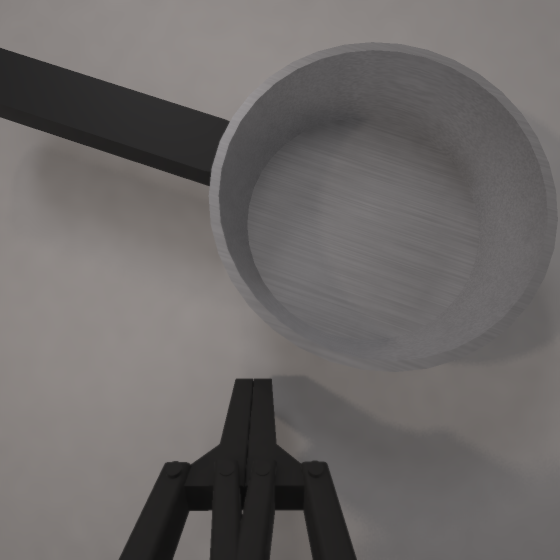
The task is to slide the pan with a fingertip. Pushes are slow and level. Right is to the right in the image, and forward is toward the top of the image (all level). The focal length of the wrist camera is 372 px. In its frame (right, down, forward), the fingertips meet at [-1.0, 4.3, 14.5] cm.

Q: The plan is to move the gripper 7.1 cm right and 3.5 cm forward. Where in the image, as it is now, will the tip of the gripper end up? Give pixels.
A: [429, 301]

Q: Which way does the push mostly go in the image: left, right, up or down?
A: right

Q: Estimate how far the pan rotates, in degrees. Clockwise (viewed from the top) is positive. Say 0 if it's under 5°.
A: -32

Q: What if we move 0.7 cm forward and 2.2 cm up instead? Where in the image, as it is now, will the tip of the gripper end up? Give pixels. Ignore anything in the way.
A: [250, 373]

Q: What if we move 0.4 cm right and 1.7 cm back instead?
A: [265, 437]
